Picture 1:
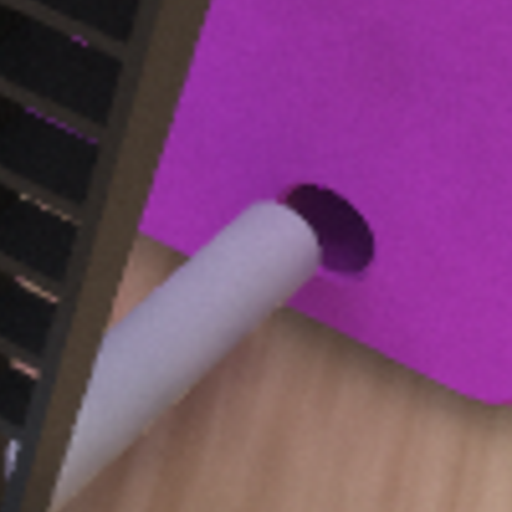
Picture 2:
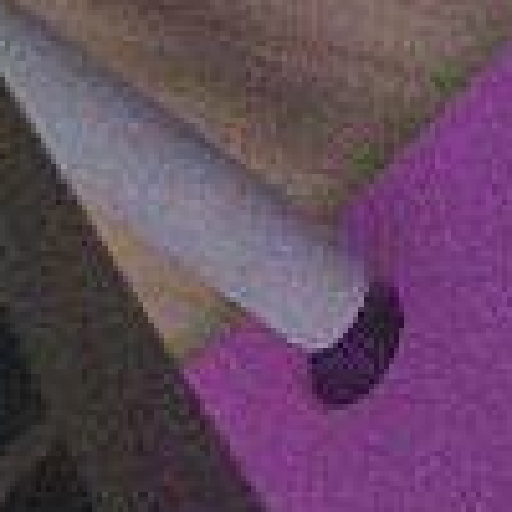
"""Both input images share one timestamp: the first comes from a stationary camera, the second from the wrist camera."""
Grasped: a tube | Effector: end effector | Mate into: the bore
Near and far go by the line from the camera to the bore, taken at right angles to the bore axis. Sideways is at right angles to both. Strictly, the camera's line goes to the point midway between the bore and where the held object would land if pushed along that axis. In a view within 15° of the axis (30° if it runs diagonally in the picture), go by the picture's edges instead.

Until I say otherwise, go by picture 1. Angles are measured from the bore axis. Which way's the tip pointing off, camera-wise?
Away from the camera.

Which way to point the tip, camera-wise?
Toward the camera.

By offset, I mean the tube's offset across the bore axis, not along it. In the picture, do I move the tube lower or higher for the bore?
Move it lower in the picture.

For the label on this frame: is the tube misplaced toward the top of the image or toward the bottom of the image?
Top

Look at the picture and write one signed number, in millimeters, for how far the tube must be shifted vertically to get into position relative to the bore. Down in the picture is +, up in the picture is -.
+2.0 mm
